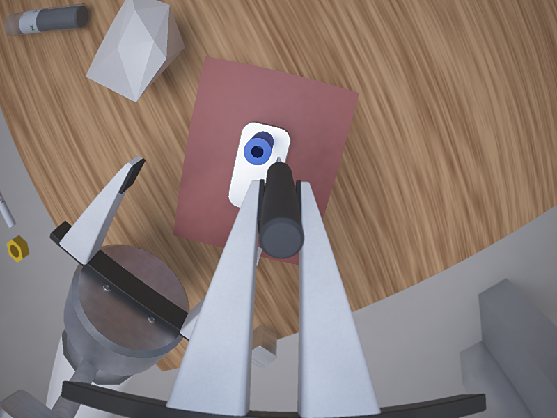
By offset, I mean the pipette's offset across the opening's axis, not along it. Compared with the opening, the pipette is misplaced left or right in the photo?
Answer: Right
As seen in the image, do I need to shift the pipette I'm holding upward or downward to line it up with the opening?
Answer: upward
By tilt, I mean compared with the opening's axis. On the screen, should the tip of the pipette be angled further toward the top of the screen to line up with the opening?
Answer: No
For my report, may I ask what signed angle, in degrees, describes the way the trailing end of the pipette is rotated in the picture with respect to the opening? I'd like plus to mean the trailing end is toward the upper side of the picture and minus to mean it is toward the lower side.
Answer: -2°
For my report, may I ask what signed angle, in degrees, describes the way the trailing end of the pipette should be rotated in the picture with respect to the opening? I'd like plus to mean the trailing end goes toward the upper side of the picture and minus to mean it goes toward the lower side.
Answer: +2°
